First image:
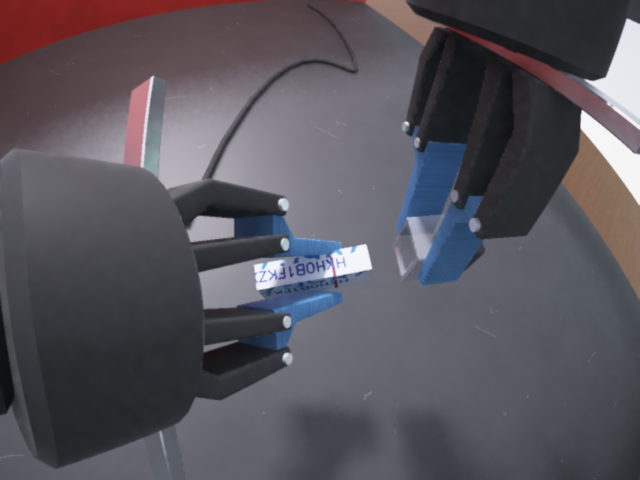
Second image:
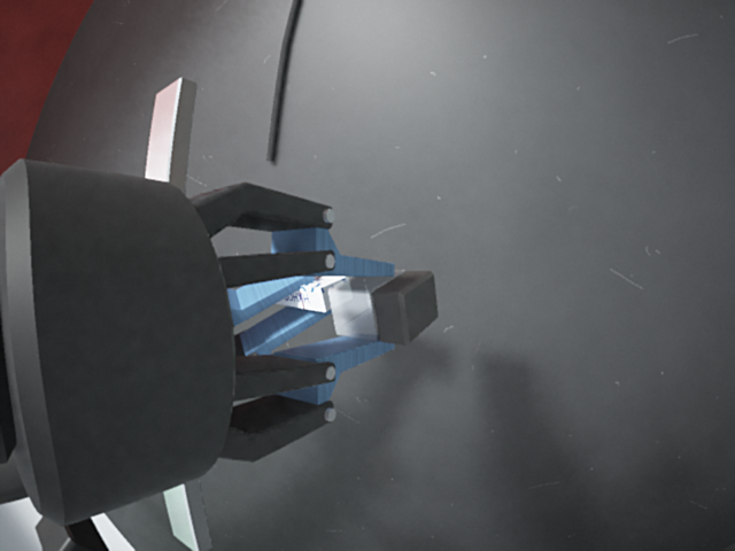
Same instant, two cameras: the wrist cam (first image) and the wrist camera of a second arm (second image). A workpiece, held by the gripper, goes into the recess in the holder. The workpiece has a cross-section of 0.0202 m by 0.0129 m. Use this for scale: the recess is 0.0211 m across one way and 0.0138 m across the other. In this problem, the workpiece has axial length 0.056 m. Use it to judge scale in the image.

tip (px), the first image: (367, 263)
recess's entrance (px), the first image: (404, 251)
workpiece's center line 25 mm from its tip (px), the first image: (320, 272)
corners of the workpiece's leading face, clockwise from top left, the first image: (366, 244), (371, 268), (369, 281), (364, 259)
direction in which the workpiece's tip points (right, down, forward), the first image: [0.98, -0.18, 0.00]
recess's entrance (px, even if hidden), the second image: (352, 301)
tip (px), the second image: (337, 293)
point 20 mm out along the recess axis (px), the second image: (321, 298)
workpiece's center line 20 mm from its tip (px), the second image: (313, 290)
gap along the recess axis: 1.73 cm
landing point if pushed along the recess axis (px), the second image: (363, 295)
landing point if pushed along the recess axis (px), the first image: (399, 260)

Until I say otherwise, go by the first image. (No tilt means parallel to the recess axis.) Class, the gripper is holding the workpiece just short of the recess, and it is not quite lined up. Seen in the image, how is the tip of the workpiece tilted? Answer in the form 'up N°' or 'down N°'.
up 4.4°

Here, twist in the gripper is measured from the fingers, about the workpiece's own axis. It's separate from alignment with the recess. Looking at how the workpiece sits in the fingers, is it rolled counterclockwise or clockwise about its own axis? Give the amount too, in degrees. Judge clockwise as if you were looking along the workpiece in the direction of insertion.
24.0 deg counterclockwise

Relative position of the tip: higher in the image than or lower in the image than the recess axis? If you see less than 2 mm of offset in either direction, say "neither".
lower

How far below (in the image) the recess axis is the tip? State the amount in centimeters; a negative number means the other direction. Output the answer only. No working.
0.39

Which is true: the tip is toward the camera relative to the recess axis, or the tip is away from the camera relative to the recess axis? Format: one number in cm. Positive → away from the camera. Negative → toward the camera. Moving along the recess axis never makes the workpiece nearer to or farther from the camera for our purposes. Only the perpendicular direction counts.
0.89

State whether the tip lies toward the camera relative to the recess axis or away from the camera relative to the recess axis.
away

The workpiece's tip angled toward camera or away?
toward

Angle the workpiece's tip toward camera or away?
away
